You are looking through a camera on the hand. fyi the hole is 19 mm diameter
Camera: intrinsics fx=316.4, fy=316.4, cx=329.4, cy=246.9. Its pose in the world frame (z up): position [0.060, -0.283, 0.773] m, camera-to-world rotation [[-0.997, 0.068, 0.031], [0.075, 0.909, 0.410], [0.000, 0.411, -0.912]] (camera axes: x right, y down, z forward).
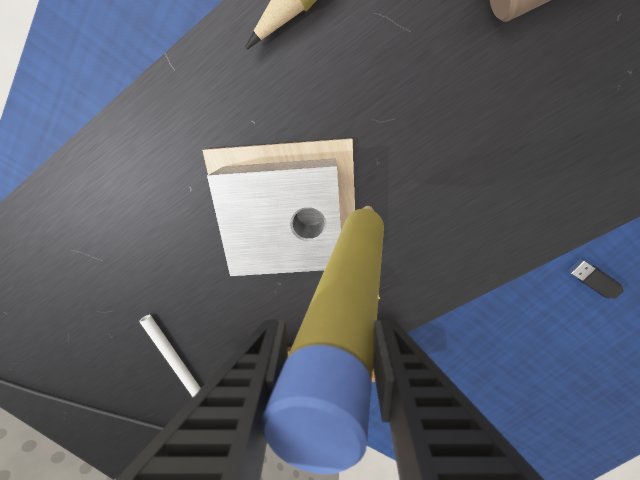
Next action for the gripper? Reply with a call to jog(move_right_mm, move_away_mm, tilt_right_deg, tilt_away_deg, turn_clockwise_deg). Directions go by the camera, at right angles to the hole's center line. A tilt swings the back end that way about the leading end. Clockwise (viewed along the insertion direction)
jog(-36.0, 9.3, 10, 1, 0)
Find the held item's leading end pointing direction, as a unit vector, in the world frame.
[-0.18, 0.02, -0.98]
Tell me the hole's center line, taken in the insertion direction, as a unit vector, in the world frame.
[0.00, 0.00, -1.00]
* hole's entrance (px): (308,224)
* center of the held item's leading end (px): (369,206)
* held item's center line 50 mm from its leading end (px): (361,238)
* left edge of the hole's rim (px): (292,226)
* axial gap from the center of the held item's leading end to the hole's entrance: 3 mm
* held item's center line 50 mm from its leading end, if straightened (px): (382,240)
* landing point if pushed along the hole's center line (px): (368,204)
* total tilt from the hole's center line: 10°
